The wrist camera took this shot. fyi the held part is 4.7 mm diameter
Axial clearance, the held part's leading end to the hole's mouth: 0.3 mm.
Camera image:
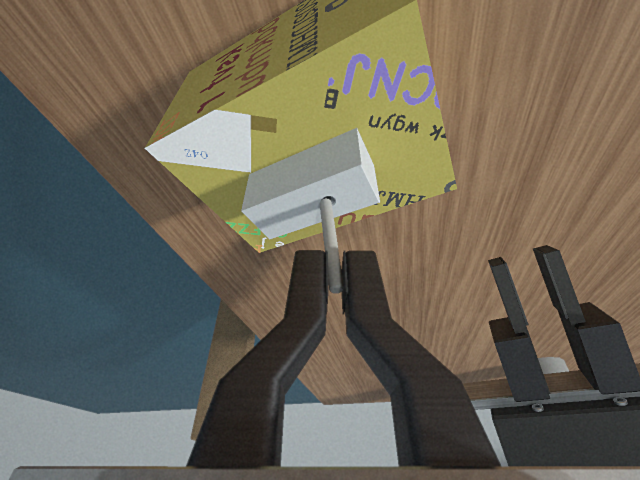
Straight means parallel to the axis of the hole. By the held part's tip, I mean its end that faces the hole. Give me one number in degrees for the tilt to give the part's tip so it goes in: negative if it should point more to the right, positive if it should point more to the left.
-5°
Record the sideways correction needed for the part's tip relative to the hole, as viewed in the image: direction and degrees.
Right, 5°
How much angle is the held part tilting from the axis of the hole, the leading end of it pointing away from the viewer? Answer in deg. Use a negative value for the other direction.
1
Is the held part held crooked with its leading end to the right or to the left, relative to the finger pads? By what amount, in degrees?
left, 4 degrees
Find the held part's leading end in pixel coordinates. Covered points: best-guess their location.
[325, 202]
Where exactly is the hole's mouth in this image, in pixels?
[328, 201]
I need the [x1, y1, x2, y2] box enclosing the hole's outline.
[322, 196, 334, 206]
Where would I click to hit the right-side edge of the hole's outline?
[334, 201]
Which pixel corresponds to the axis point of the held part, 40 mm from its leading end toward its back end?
[336, 289]
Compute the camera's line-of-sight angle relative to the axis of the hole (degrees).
44 degrees
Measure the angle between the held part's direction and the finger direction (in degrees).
4 degrees
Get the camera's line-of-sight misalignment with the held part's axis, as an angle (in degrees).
43 degrees
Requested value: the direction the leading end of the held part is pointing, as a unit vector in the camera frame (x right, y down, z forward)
[-0.08, -0.76, 0.65]
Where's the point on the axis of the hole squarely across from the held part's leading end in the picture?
[328, 202]
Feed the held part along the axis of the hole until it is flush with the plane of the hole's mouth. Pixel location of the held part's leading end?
[325, 201]
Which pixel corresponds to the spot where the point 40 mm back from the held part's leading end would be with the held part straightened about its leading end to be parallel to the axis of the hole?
[326, 292]
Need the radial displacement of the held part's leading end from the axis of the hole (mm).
1 mm
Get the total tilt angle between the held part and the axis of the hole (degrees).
5 degrees
